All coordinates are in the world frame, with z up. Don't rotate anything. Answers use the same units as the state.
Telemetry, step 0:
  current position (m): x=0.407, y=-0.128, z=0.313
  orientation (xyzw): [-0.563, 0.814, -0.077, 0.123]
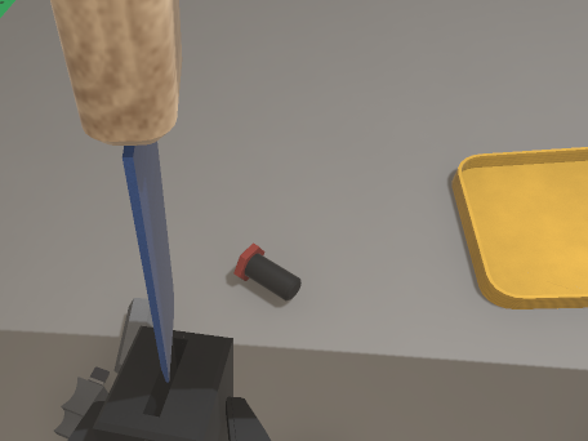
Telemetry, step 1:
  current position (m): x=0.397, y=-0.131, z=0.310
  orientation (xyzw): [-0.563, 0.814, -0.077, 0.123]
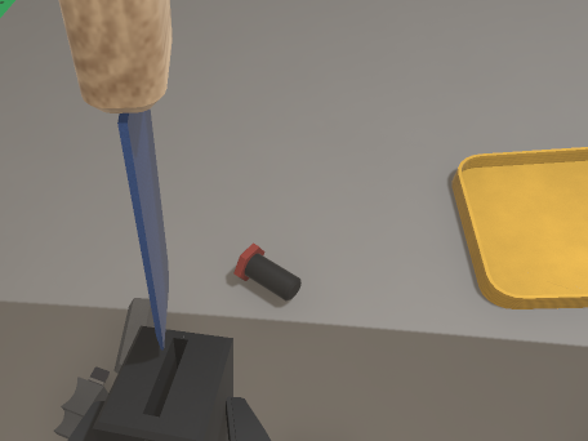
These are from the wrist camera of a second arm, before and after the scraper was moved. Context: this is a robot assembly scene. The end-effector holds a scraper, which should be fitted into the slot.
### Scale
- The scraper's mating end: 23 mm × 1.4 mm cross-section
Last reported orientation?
[-0.563, 0.814, -0.077, 0.123]
